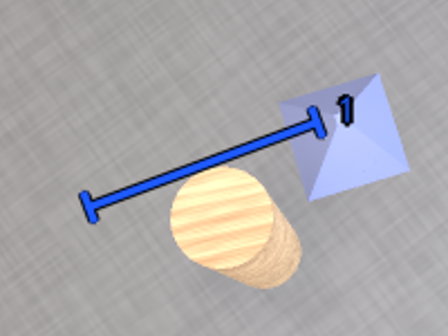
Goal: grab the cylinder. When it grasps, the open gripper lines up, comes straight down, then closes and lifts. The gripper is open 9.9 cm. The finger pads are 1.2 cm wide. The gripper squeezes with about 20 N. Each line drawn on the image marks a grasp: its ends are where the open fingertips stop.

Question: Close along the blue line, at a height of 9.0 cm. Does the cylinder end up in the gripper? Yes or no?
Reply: No
